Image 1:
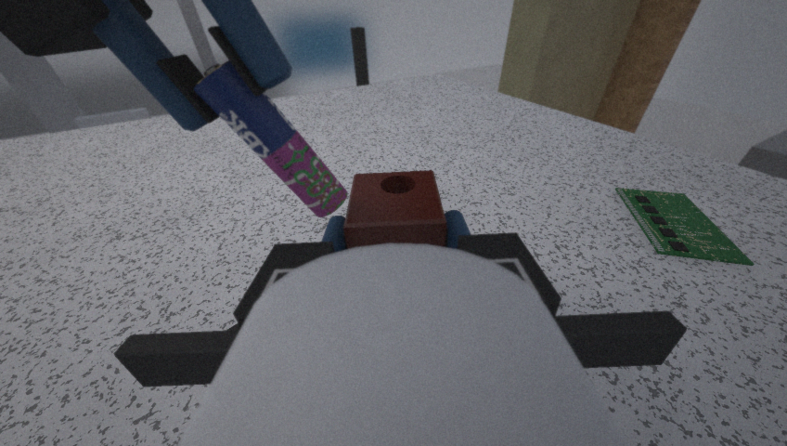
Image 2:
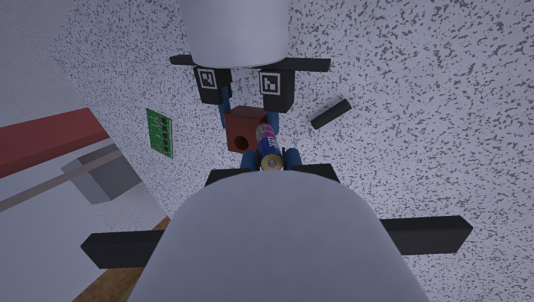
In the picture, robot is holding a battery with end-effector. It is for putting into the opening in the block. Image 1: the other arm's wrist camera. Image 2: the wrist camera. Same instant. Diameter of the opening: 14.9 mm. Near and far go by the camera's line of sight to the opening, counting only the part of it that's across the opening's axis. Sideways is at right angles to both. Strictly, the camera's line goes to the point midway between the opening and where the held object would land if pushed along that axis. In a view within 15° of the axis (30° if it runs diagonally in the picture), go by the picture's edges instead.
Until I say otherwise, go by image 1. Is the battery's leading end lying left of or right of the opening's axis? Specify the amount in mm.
26.3 mm left

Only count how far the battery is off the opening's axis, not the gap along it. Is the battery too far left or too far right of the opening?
left

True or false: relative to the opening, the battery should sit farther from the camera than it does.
True
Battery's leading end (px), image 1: (332, 203)
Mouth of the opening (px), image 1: (397, 184)
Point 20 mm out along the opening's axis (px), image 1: (395, 137)
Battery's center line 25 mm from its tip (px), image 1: (282, 148)
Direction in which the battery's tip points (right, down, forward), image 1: [0.50, 0.66, 0.56]
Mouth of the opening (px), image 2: (241, 143)
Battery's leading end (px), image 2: (264, 131)
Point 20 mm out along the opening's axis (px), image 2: (229, 153)
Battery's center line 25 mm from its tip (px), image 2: (267, 144)
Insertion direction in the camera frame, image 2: [0.36, -0.45, 0.82]
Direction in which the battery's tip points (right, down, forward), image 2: [-0.11, -0.47, 0.87]
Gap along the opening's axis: 3.1 mm
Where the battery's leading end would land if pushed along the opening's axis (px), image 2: (265, 129)
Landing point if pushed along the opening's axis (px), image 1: (333, 210)
